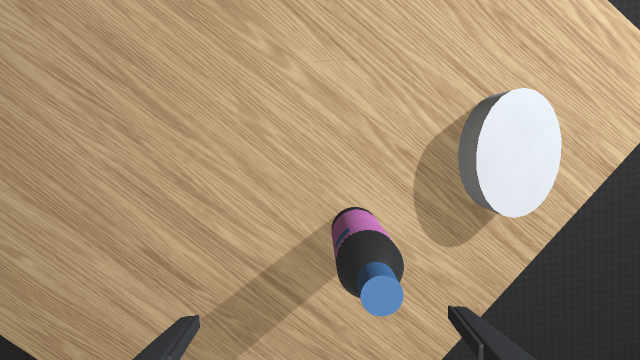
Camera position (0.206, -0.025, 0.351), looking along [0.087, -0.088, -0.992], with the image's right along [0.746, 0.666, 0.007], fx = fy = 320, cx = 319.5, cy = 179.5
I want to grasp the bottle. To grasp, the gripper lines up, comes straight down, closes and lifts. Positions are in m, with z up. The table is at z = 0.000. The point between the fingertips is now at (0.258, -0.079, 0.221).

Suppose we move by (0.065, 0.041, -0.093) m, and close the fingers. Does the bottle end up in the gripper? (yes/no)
no

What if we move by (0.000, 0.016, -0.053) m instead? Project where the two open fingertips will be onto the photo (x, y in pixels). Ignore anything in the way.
(250, 250) and (430, 244)

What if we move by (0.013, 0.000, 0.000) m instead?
(222, 338) and (468, 329)

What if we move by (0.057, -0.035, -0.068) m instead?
(269, 353) and (430, 347)
